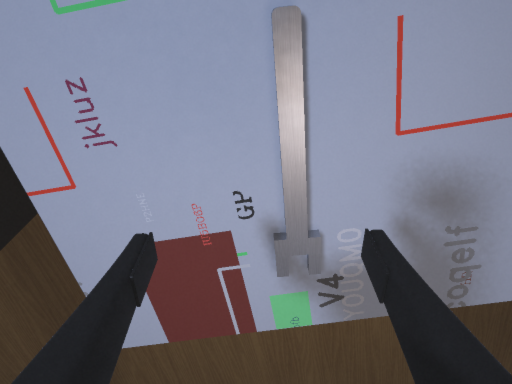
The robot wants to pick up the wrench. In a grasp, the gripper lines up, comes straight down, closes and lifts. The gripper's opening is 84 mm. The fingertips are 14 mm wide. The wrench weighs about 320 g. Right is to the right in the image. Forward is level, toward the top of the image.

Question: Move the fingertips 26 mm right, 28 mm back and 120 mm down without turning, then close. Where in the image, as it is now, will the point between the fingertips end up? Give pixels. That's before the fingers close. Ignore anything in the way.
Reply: [291, 174]

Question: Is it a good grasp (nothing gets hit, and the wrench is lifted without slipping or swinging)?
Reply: Yes
